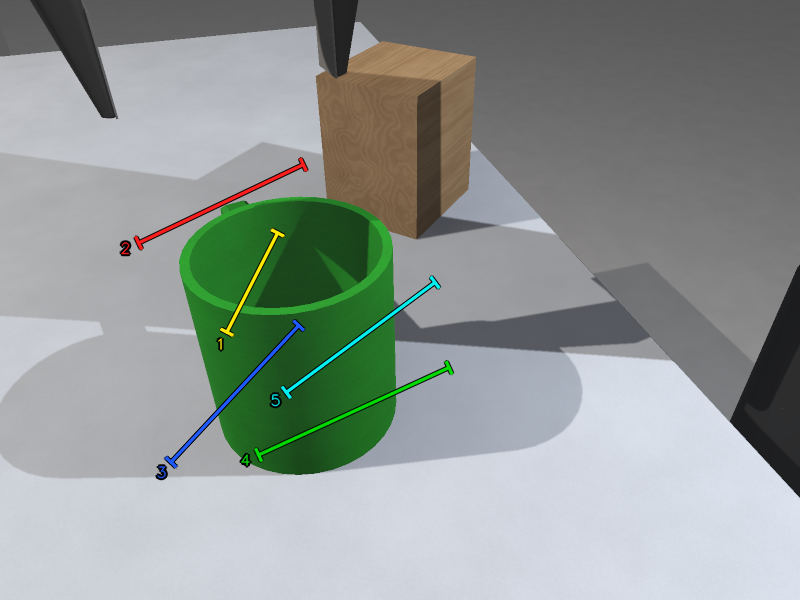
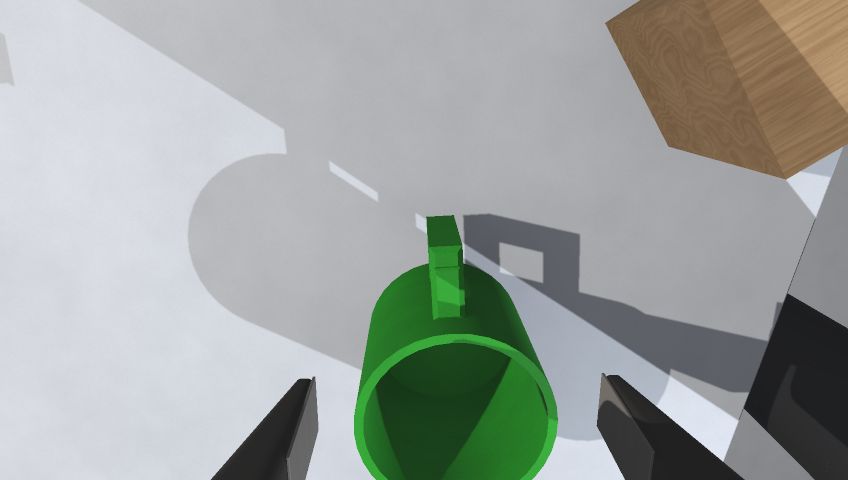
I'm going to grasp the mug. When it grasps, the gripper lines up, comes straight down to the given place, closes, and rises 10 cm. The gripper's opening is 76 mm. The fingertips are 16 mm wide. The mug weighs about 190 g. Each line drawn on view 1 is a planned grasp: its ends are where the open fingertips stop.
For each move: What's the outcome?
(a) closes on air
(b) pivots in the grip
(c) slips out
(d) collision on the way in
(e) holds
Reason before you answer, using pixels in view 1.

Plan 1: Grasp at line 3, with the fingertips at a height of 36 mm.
Open fingertips: (170, 462) and (298, 325)
Way in: clear.
The fingers overlap it by 44 mm from their tips.
Width at the pads: 6 mm
Once gripped, the pads press on it head-on.
Weight: about 190 g
Center of mass: (294, 335), 38 mm horizontally from the middle of where it's gripped
The pads can hold that.
Answer: e
